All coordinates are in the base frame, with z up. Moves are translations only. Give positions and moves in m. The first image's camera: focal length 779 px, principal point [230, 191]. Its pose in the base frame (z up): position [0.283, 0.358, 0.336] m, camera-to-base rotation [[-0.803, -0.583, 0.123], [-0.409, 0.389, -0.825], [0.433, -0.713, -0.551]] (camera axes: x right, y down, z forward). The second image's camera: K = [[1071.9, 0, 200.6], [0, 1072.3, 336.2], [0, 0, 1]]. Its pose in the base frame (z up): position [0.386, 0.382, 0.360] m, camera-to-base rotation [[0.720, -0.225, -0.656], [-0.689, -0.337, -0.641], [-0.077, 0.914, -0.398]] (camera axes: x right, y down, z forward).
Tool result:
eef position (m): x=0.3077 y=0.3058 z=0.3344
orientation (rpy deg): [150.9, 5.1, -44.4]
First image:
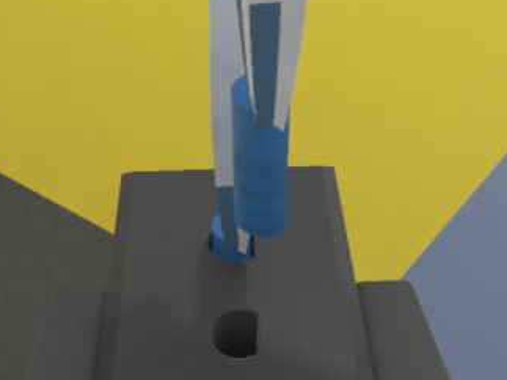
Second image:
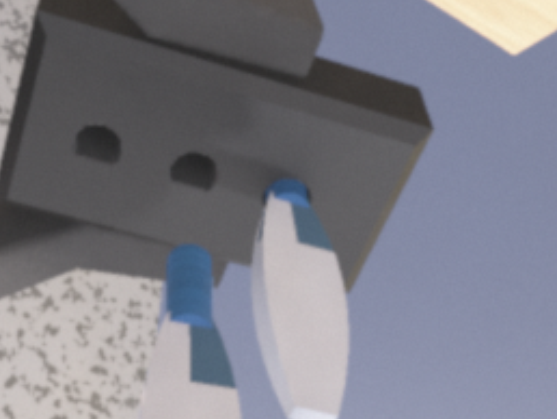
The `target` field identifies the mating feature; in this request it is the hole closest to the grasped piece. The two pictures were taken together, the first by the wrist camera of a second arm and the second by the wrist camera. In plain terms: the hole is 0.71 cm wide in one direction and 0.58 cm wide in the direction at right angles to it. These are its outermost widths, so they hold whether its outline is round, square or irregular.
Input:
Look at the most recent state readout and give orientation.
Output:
[150.9, 5.1, -44.4]
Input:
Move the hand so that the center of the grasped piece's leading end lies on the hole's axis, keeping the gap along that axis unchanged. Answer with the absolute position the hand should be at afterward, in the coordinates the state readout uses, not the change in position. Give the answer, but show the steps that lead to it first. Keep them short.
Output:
Now at x=0.3077 y=0.3058 z=0.3344
Move by x=0.0021 y=0.0015 z=-0.0013
x: 0.3077 + 0.0021 = 0.3098
y: 0.3058 + 0.0015 = 0.3073
z: 0.3344 - 0.0013 = 0.3331
Final answer: x=0.3098 y=0.3073 z=0.3331
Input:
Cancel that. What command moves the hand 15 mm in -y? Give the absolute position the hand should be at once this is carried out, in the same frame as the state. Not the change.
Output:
x=0.3077 y=0.2908 z=0.3344
